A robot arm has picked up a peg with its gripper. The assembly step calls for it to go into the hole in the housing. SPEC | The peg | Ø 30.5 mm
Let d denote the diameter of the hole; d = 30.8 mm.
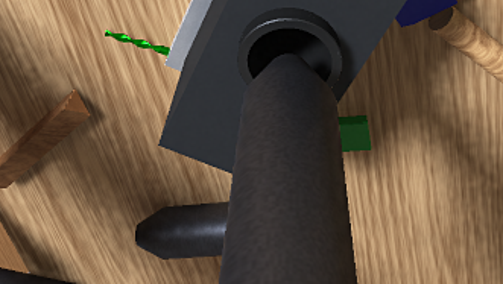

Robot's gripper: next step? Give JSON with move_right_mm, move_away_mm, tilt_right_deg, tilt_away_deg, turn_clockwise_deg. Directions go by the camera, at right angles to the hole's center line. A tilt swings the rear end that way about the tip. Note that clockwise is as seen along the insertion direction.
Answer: {"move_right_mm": 0.0, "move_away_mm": 0.1, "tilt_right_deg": 0, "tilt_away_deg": 0, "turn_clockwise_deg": 0}

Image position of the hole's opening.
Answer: (289, 63)

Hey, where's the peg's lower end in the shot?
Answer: (289, 69)

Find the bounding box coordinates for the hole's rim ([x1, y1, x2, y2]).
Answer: [247, 28, 332, 96]

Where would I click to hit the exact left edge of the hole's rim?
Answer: (247, 62)

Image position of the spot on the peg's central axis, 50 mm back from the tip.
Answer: (288, 193)

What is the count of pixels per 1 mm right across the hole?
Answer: 2.8

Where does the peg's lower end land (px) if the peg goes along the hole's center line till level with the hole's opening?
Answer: (289, 63)

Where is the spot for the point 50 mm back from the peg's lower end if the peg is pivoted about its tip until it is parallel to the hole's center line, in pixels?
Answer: (288, 193)
